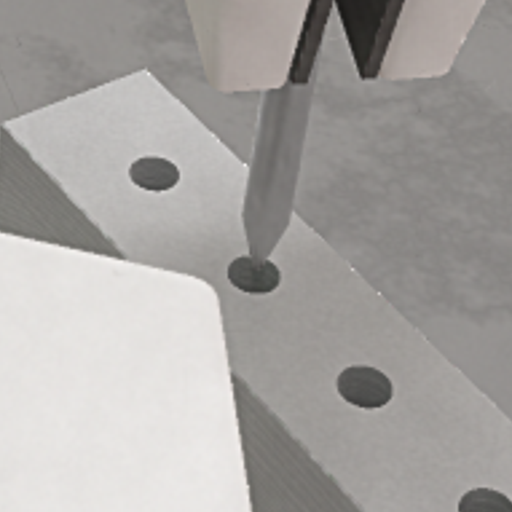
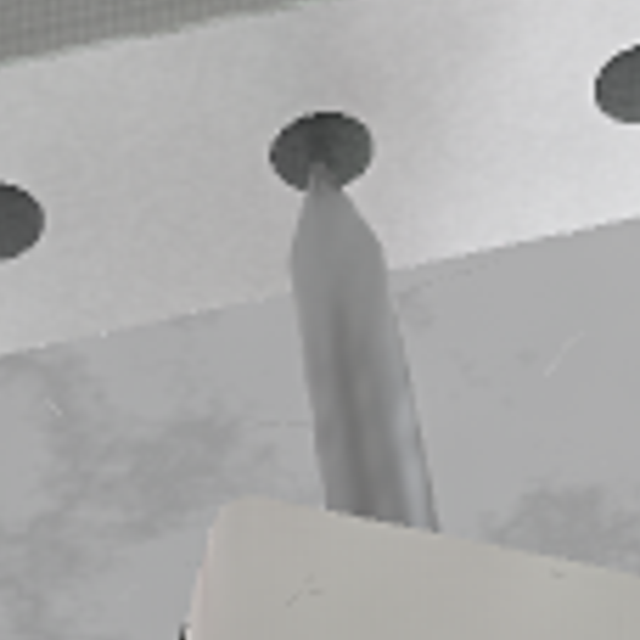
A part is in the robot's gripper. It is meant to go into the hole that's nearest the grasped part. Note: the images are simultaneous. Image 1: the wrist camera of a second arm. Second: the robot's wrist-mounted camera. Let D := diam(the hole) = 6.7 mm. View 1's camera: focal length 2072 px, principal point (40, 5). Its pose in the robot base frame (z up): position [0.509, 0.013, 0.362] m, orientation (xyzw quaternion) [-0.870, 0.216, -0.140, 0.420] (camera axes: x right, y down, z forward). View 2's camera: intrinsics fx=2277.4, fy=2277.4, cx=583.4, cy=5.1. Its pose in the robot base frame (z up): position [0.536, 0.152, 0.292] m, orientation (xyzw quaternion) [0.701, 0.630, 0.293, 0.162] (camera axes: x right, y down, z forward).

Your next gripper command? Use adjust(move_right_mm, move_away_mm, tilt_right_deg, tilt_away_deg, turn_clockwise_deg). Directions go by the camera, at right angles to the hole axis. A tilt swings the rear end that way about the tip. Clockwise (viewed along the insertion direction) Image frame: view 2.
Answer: adjust(0.4, 0.0, 0, 0, 0)
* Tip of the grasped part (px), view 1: (256, 269)
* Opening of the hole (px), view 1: (253, 274)
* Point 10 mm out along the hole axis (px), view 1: (264, 216)
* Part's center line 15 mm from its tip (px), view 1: (272, 180)
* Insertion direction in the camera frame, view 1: [-0.06, 0.79, 0.61]
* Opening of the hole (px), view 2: (322, 152)
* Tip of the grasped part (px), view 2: (319, 166)
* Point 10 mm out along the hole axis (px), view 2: (341, 258)
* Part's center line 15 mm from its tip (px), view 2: (348, 331)
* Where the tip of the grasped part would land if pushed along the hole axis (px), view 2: (316, 153)
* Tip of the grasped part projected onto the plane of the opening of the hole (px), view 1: (255, 276)
